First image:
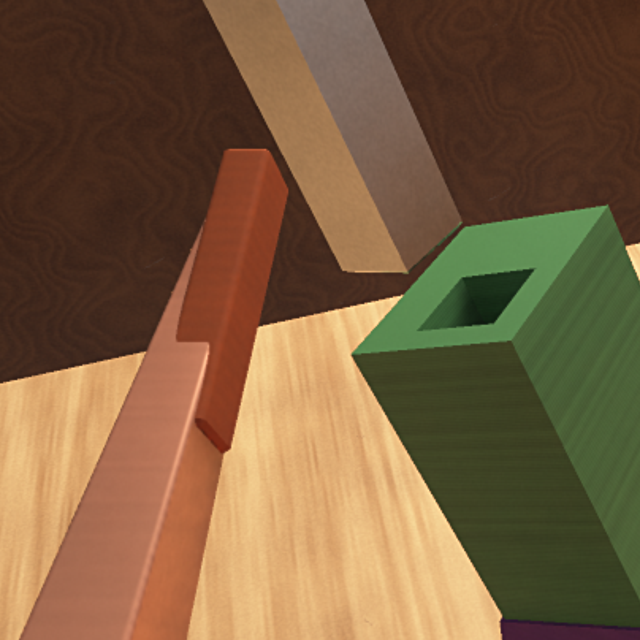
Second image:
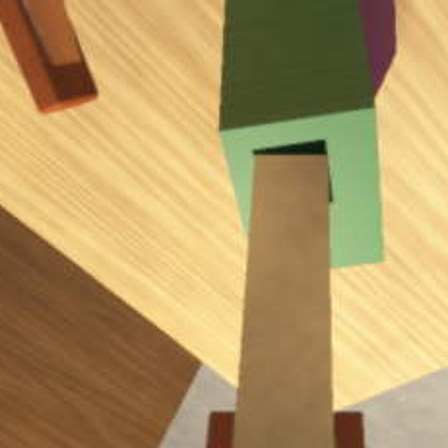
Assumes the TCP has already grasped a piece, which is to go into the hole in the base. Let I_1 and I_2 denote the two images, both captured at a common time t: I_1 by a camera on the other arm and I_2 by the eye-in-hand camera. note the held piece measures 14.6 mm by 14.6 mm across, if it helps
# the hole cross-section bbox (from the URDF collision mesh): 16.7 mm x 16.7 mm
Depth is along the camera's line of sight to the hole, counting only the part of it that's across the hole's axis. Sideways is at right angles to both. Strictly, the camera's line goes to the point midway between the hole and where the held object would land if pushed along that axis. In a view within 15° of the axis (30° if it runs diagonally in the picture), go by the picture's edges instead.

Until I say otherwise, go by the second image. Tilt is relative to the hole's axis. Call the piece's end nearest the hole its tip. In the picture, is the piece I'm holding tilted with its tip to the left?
No
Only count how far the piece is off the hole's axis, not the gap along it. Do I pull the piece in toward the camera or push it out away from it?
Push it out away from the camera, 9.7 mm.
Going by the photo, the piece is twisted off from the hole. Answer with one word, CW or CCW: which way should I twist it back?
CCW
